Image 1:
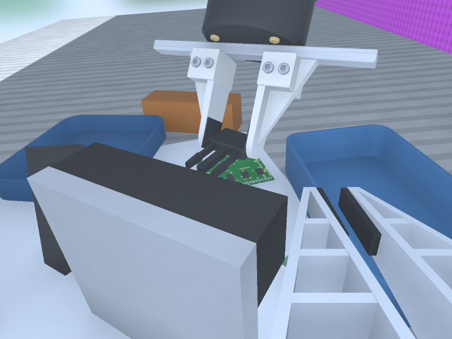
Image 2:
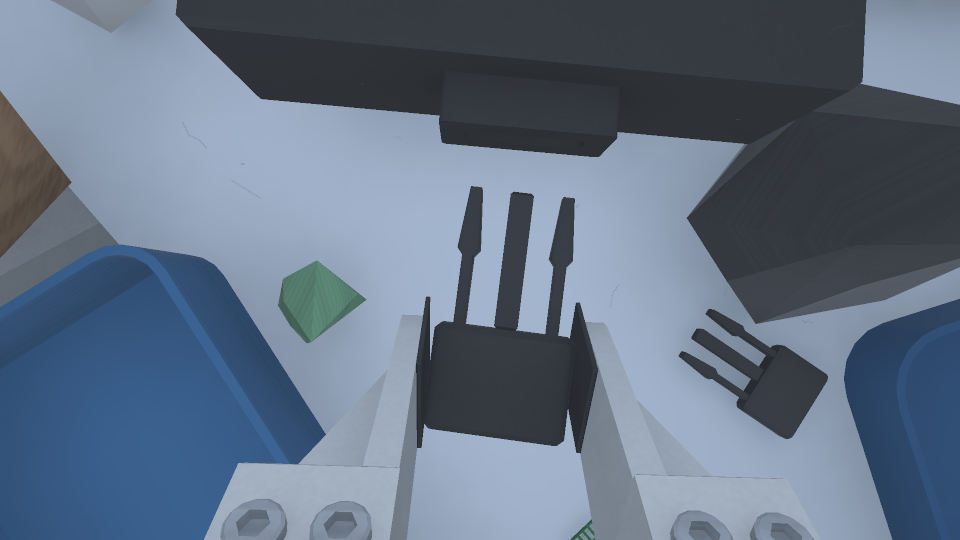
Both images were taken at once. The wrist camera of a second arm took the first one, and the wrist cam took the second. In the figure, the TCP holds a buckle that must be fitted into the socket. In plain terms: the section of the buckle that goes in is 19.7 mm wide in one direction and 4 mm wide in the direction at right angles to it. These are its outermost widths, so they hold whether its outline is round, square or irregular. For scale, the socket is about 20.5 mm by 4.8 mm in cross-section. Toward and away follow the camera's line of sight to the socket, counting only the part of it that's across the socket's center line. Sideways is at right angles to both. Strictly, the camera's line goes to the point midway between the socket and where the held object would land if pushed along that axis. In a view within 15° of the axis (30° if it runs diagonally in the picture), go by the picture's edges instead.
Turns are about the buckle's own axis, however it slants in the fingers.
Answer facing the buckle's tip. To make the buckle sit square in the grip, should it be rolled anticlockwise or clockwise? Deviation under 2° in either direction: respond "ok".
Anticlockwise
